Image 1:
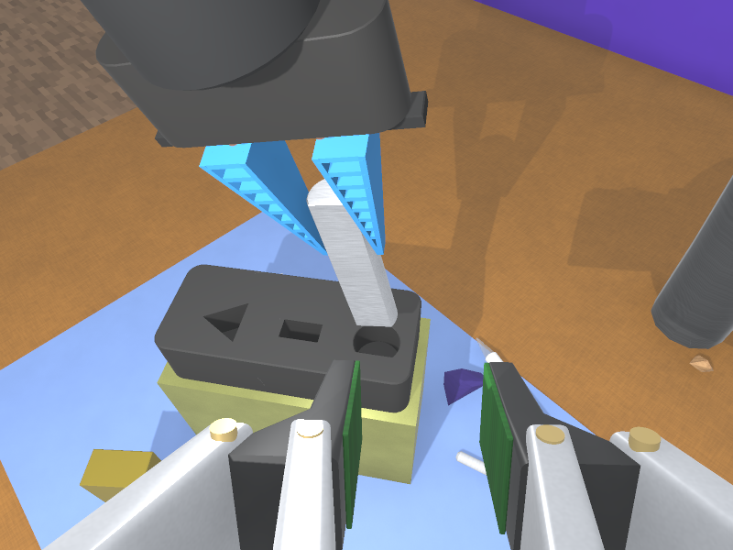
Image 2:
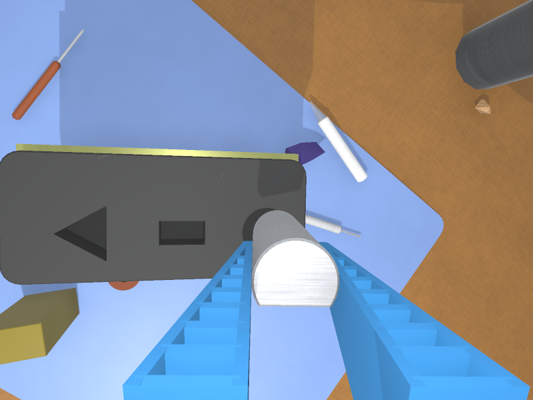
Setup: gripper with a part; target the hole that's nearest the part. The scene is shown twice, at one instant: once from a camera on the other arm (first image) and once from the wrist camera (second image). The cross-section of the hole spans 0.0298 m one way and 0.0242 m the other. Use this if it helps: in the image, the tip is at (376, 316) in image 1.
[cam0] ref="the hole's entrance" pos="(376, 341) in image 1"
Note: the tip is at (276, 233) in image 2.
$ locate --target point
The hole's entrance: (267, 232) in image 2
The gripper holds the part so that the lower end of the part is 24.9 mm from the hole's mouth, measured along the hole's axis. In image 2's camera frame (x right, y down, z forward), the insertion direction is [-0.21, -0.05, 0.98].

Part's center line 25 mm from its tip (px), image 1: (367, 291)
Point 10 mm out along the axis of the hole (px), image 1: (376, 333)
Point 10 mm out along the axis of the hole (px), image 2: (270, 234)
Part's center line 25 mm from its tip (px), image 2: (279, 241)
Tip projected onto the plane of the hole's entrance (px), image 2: (267, 228)
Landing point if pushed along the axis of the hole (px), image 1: (377, 338)

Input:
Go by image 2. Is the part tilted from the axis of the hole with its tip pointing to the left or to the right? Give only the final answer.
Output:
Right

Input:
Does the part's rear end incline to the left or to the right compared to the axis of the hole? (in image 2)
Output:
Left

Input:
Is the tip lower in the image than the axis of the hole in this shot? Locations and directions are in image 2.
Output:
No

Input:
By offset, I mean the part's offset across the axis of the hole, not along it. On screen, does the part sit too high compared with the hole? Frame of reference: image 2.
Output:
Yes
